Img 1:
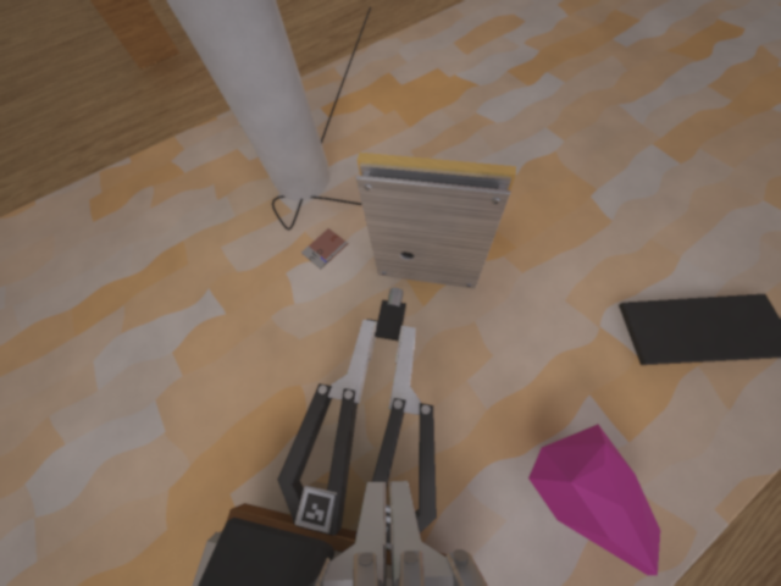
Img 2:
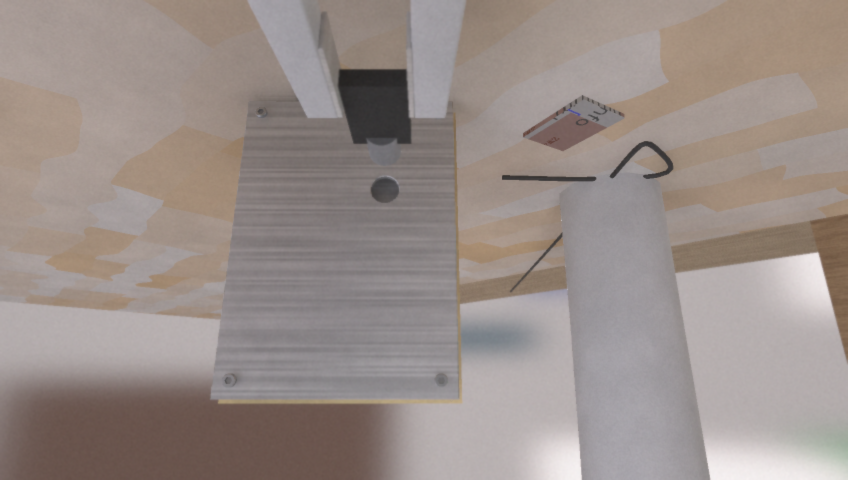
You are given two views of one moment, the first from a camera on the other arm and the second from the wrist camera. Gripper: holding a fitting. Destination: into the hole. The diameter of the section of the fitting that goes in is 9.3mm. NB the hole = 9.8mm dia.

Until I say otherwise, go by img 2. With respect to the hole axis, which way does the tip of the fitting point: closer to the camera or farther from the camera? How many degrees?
2° closer
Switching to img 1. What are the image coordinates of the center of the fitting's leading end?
(396, 290)
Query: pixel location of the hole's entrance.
(407, 255)
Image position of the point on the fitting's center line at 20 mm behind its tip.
(390, 319)
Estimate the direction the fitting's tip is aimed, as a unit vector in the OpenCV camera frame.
[0.18, -0.91, 0.38]
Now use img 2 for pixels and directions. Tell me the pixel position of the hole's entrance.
(384, 189)
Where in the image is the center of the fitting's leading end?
(385, 152)
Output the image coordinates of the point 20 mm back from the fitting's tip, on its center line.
(378, 110)
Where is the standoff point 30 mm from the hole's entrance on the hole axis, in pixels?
(376, 146)
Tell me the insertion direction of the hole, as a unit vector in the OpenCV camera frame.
[-0.01, 0.29, 0.96]
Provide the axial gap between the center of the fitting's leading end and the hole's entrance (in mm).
26.7
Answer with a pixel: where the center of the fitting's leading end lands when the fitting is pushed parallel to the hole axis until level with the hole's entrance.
(391, 188)
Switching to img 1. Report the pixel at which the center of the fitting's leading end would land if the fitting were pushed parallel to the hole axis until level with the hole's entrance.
(404, 255)
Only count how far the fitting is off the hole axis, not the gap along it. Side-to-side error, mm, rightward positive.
-2.1 mm
